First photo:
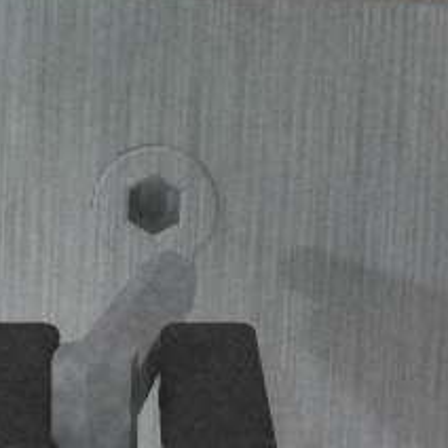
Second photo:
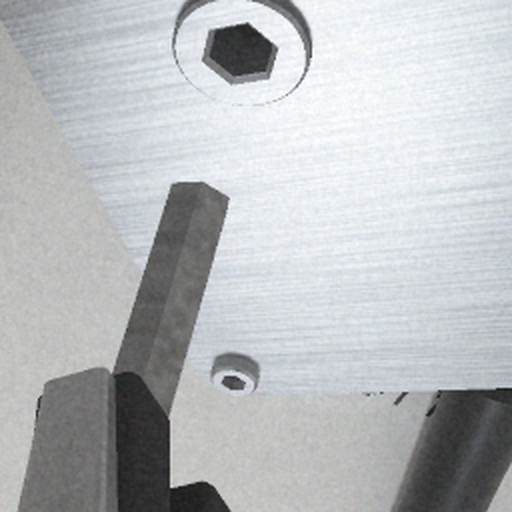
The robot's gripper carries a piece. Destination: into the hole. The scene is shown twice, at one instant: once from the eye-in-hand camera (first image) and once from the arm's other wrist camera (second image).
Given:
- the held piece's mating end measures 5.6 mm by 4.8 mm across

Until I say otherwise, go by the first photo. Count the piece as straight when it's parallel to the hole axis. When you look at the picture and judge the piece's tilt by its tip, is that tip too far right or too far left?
The tip is too far right.

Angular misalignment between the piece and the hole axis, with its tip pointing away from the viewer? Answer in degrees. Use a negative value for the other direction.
9

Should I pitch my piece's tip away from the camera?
No.

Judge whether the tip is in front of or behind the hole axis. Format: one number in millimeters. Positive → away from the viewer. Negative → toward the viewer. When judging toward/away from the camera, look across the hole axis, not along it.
0.6

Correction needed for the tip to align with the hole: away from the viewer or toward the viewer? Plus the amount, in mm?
0.6 mm toward
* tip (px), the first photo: (169, 279)
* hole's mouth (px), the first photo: (154, 207)
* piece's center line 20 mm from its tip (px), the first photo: (131, 340)
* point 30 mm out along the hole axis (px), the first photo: (168, 321)
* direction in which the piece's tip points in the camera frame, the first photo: [0.19, 0.06, 0.98]
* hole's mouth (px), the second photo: (239, 54)
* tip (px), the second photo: (200, 196)
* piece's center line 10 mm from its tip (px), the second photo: (168, 303)
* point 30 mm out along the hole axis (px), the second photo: (170, 299)
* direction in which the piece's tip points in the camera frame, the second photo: [0.28, -0.86, 0.43]
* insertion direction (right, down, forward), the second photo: [0.24, -0.74, 0.63]
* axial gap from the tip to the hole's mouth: 19.5 mm
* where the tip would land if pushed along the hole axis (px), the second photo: (242, 48)
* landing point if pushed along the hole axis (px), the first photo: (160, 212)
